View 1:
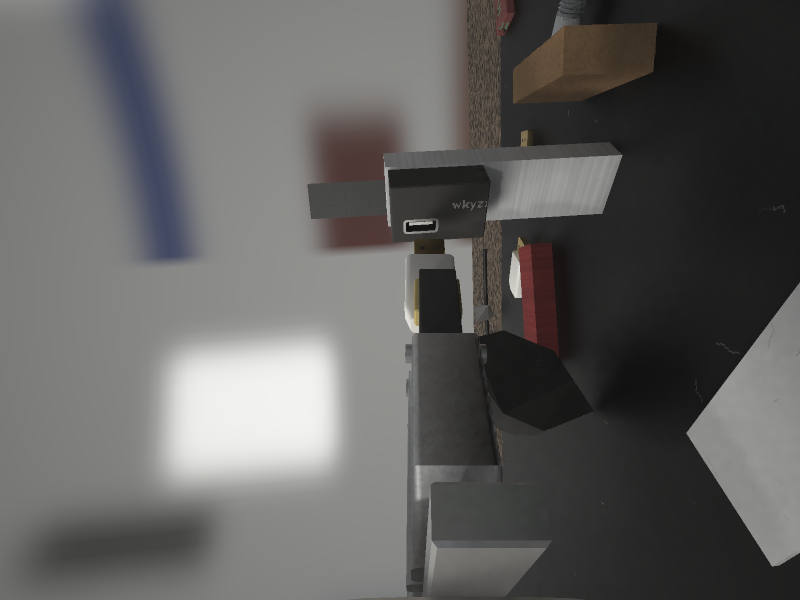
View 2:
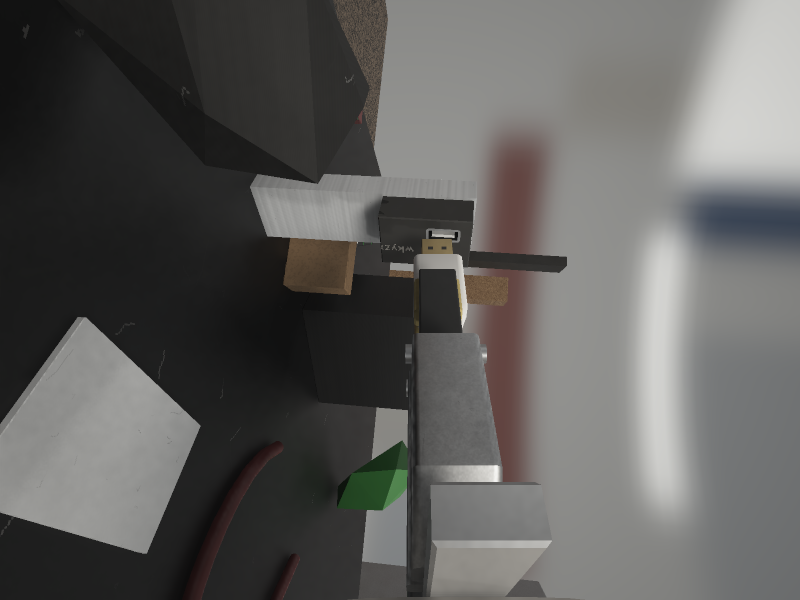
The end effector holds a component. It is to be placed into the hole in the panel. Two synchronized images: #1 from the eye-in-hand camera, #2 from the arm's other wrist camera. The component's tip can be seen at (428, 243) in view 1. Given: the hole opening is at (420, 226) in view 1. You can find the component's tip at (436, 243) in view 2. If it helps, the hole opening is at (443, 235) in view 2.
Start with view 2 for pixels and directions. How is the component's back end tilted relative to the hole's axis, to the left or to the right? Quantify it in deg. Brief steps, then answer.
Tip at (436, 243)
10 mm back along its center line: (437, 259)
If it were straight, that would be at (434, 260)
The difference has a component of 2.5 px to the right
At about 2.59 px/mm, that's 2.5 / 2.59 = 1.0 mm
Its back end leans asin(1.0 / 10) = 6° that way, so its tip points to the left
Answer: 6 degrees right

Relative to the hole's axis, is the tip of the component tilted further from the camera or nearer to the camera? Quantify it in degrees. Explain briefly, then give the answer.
If it were straight, the component would be seen about 42° from end-on
It's seen about 39° from end-on
Its back end leans 42 - 39 = 3° nearer to the camera, so its tip points further from the camera
Answer: 3 degrees further

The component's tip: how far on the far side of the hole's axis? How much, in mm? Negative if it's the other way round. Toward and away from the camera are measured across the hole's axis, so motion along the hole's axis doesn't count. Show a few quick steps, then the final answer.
View 2: tip at (436, 243), hole at (443, 235)
View 1: tip at (428, 243), hole at (420, 226)
Let g be the gap along the axis, d the offset away from view 2's camera, and s the offset to the right in view 2
s ≈ -2.4 mm
In view 2 it looks 3.2 mm out along the axis: 0.65 g + 0.76 d + 0.01 s = 3.2
In view 1 it looks 7.2 mm out along the axis: 0.57 g - 0.81 d - 0.15 s = 7.2
Solving: g = 8.1 mm, d = -2.7 mm
Answer: -2.7

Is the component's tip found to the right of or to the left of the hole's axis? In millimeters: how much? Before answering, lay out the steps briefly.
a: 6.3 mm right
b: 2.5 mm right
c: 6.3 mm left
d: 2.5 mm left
Tip at (436, 243), hole at (443, 235)
Gap along the axis ≈ 8.1 mm
Pushed straight in, it lands at (437, 230)
Its miss has a component of 5.9 px to the left
Scale that way ≈ 2.4 px/mm
Offset = 5.9 / 2.4 = 2.5 mm
Answer: d
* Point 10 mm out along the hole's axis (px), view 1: (423, 240)
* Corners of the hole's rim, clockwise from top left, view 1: (405, 222), (435, 220), (435, 230), (406, 232)
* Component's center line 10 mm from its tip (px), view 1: (429, 259)
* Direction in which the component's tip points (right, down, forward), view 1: [0.00, -0.72, 0.69]
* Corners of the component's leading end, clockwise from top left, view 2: (421, 238), (451, 238), (451, 247), (421, 247)
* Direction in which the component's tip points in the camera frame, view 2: [0.00, -0.72, 0.69]
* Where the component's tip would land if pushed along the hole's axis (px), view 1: (426, 231)

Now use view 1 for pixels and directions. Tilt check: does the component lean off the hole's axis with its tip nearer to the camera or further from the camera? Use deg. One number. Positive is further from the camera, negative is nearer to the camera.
-2

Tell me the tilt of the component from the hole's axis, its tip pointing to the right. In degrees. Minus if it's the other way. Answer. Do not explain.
6
